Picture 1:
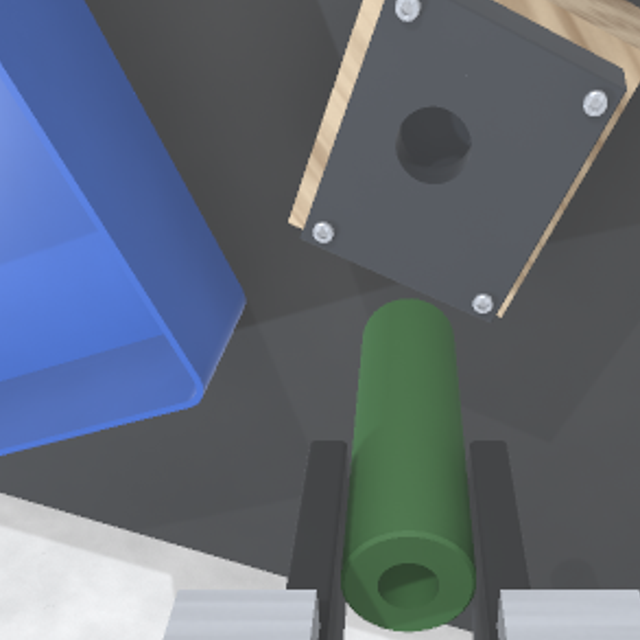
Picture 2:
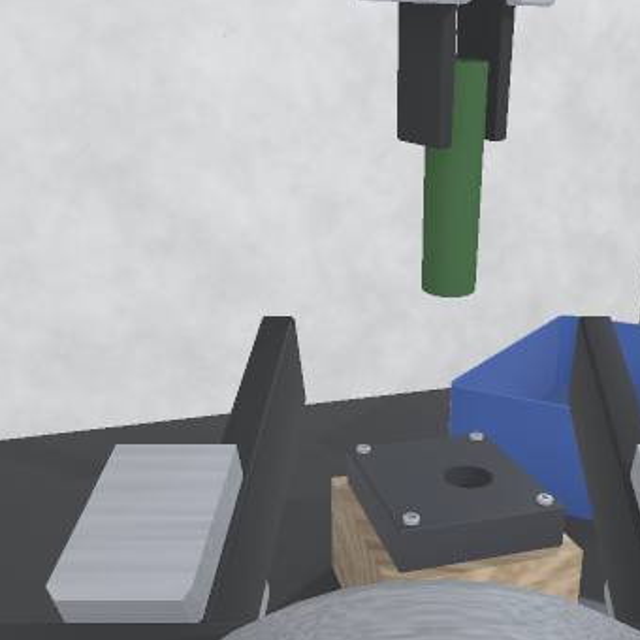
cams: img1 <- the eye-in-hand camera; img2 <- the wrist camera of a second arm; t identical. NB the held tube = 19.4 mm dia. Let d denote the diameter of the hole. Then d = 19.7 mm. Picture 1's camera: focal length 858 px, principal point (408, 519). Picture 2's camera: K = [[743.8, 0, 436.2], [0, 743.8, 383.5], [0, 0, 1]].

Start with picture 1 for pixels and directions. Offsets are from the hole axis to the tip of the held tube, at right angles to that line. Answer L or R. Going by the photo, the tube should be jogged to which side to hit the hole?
L
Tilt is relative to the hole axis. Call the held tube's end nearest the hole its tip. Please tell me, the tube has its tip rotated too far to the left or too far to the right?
Too far to the left.
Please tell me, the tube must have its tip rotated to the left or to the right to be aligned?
To the right.
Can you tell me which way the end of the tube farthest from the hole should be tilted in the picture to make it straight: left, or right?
Left
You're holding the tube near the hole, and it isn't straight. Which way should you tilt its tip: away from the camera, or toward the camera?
toward
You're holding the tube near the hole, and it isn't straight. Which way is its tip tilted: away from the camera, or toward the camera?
away
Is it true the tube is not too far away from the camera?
No
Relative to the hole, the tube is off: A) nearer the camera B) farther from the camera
B
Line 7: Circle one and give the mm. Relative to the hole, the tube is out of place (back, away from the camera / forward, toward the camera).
Back, away from the camera, 12.2 mm
